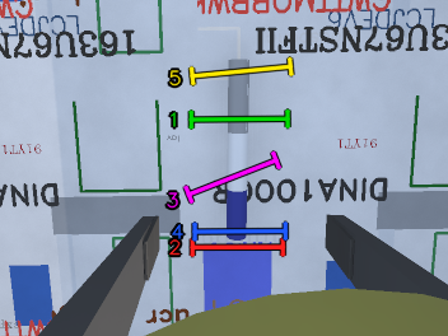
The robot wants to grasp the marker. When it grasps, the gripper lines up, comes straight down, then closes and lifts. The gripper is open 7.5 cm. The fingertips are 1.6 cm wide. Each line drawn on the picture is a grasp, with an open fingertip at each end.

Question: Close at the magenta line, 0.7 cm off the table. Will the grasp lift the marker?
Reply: Yes.
